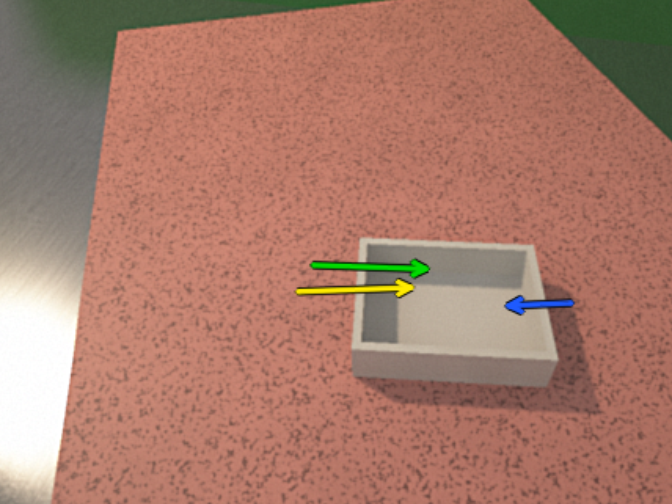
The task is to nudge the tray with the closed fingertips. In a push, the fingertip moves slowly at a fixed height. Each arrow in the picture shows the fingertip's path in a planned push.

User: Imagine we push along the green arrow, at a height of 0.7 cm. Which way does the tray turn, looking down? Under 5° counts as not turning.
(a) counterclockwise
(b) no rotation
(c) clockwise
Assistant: c
